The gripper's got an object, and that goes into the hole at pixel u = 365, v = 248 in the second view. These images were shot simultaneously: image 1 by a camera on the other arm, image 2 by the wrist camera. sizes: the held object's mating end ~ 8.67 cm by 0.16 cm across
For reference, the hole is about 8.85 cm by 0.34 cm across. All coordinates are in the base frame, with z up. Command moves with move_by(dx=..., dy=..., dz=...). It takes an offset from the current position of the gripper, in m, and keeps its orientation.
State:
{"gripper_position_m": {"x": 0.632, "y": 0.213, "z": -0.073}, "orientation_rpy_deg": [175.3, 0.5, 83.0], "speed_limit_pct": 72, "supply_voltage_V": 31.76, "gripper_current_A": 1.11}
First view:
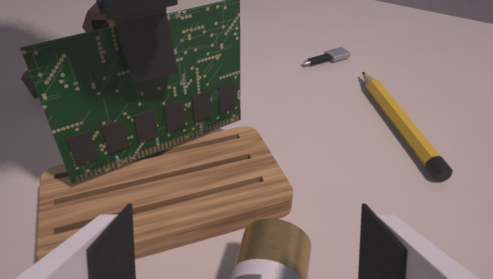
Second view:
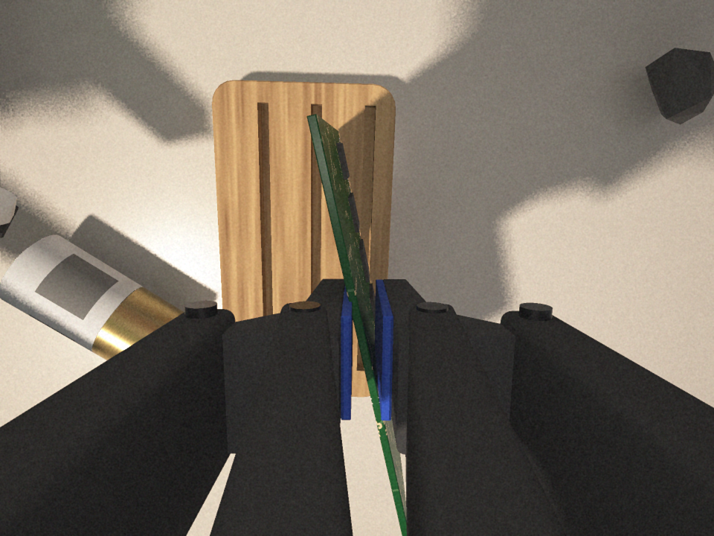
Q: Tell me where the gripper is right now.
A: {"x": 0.632, "y": 0.213, "z": -0.073}

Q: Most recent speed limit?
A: 72%
